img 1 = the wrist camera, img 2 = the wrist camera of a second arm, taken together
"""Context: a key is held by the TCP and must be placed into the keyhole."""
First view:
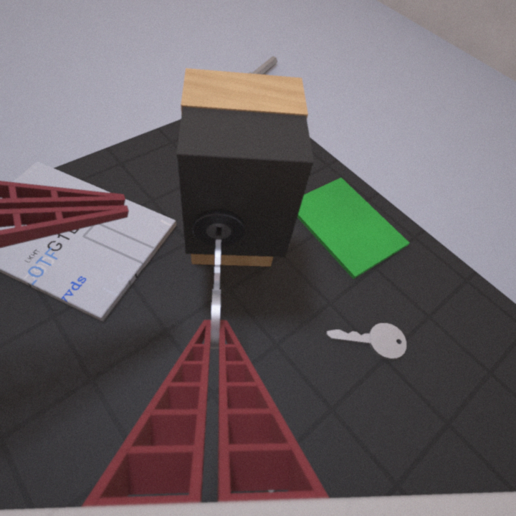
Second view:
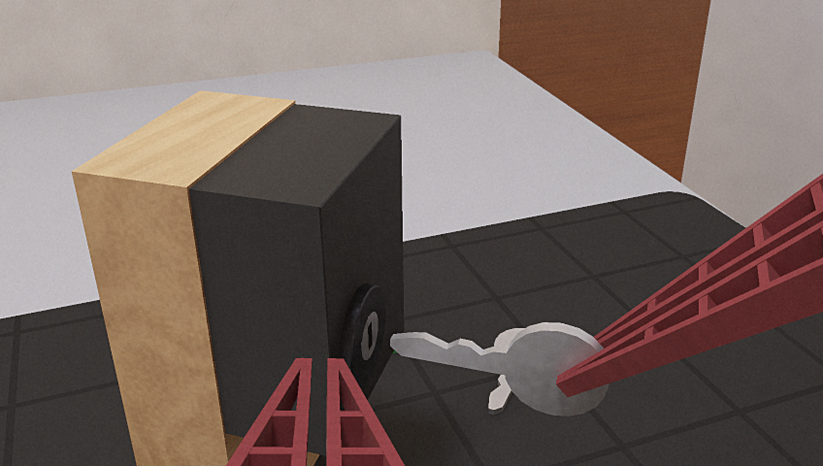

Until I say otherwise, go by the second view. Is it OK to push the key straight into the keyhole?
Yes. It's lined up and straight, so slide it straight in.
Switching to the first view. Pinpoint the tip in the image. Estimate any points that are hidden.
[218, 240]
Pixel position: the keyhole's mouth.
[218, 231]
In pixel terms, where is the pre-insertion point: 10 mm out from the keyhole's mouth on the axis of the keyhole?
[218, 246]
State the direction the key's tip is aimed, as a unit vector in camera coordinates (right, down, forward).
[-0.03, -0.83, 0.56]
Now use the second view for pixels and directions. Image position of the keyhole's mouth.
[369, 335]
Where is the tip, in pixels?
[391, 340]
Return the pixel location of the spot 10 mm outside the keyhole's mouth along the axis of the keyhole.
[405, 342]
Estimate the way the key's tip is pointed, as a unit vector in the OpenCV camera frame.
[-0.95, -0.14, 0.26]
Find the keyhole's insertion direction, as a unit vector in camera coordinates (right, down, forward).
[-0.96, -0.13, 0.26]
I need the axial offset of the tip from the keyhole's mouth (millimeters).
6 mm
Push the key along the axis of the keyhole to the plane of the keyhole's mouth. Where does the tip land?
[369, 336]
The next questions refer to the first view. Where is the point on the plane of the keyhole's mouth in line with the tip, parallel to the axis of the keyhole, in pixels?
[218, 231]
